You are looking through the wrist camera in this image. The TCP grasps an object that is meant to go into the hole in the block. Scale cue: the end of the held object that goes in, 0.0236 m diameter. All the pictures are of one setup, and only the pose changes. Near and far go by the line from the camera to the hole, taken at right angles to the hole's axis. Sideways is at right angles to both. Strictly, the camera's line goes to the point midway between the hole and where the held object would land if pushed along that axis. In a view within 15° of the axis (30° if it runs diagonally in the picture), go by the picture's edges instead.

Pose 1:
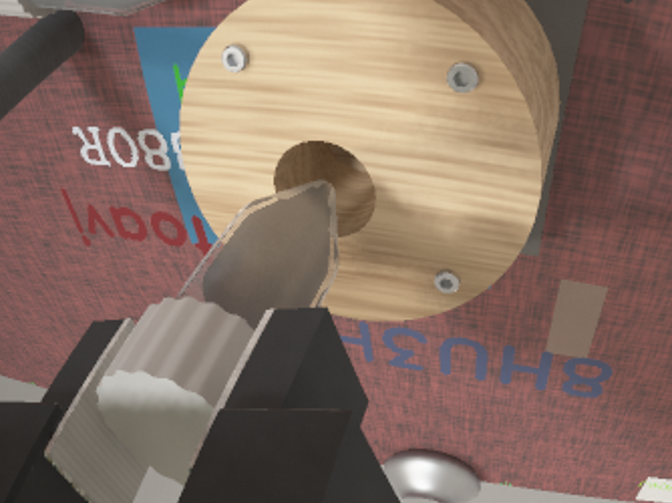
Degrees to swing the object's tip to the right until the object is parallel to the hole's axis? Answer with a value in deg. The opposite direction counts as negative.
0

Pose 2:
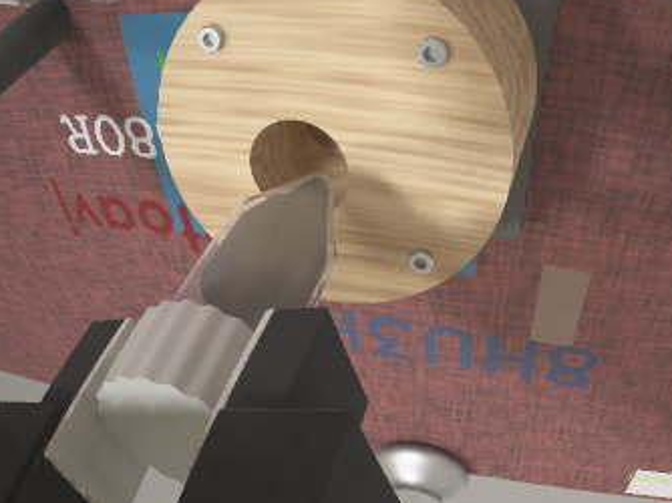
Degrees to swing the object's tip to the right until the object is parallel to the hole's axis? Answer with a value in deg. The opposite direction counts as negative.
+2
